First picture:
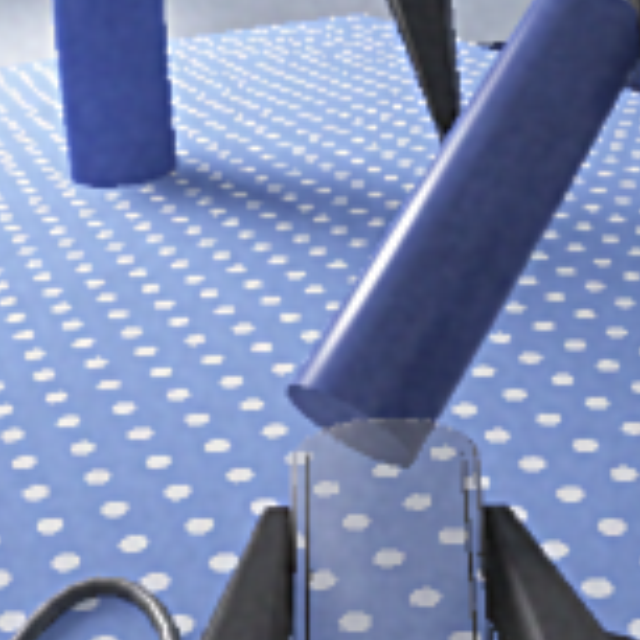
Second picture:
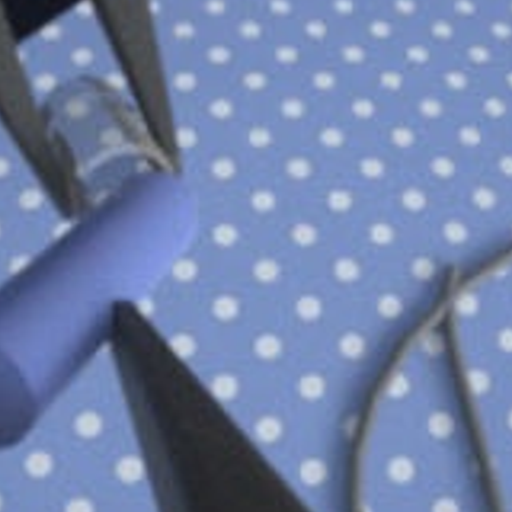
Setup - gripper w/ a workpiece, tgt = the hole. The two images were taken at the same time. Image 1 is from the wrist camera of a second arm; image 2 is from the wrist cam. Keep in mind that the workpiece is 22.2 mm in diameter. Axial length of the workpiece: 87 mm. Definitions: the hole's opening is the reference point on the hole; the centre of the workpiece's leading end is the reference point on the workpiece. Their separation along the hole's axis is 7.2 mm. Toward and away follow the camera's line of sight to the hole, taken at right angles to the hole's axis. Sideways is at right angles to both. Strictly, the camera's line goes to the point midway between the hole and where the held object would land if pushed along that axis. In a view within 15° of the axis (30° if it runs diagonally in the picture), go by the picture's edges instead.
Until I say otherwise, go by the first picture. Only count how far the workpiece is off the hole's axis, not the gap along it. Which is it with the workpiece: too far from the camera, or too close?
Too far from the camera, 3 mm.
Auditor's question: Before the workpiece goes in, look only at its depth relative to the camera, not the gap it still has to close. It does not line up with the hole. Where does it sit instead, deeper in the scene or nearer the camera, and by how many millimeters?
Deeper in the scene, 3 mm
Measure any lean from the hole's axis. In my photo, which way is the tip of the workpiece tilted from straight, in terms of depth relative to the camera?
Away from the camera
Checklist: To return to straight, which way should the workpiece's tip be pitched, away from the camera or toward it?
The tip should be pitched 10° toward the camera.
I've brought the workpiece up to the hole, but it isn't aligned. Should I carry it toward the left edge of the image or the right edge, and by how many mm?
The right edge, 5 mm
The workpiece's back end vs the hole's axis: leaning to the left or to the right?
right
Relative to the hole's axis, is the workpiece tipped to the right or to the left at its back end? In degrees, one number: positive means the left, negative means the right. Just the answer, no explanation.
-32
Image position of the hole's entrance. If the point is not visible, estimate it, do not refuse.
(385, 459)
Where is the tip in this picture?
(348, 427)
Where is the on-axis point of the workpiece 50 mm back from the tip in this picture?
(501, 174)
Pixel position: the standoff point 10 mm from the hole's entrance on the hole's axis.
(382, 399)
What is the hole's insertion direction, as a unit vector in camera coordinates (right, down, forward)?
[0.01, 0.81, -0.58]
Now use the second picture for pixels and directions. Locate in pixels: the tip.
(156, 213)
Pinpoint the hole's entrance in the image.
(127, 195)
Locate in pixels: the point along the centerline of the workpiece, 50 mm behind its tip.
(71, 299)
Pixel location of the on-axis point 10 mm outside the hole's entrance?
(135, 211)
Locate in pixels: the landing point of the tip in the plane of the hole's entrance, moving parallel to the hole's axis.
(149, 202)
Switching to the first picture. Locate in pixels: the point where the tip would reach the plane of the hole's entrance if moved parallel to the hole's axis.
(349, 471)
